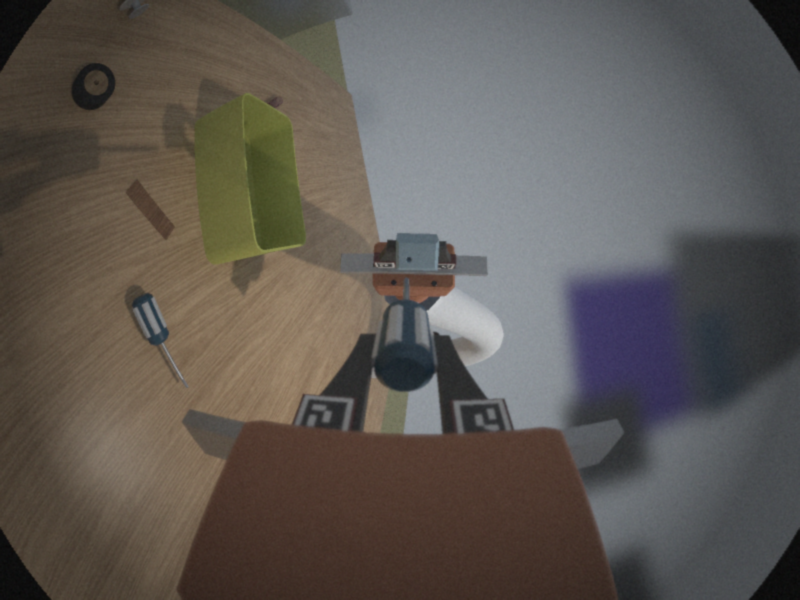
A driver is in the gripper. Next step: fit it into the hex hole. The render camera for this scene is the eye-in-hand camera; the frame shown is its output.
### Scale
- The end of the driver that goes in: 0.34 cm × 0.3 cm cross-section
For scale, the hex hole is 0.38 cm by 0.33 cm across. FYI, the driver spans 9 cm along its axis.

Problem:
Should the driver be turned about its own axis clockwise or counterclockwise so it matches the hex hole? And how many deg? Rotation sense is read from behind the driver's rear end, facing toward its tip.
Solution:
Can't tell exactly from this view: somewhere between 23 deg clockwise and 22 deg counterclockwise. A closer look or another angle would help.
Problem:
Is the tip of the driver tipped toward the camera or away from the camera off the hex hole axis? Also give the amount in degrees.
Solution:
Away, 3 deg
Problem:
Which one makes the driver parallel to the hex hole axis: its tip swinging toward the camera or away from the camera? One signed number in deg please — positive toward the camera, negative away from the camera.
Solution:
3
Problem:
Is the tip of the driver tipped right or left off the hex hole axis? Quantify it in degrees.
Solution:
0 deg
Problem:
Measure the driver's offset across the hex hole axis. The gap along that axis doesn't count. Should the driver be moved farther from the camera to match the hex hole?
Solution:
No
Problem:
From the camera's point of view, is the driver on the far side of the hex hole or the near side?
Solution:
The far side
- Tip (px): (406, 279)
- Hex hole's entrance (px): (408, 259)
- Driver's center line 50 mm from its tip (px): (405, 318)
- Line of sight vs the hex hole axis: 19 deg
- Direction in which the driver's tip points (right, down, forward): [0.03, -0.41, 0.91]
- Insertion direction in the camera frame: [0.03, -0.45, 0.89]
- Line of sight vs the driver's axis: 20 deg
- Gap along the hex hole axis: 9 mm
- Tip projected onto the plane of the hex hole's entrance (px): (406, 274)
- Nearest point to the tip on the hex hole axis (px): (408, 264)
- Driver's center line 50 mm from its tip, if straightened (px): (405, 322)
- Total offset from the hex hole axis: 10 mm
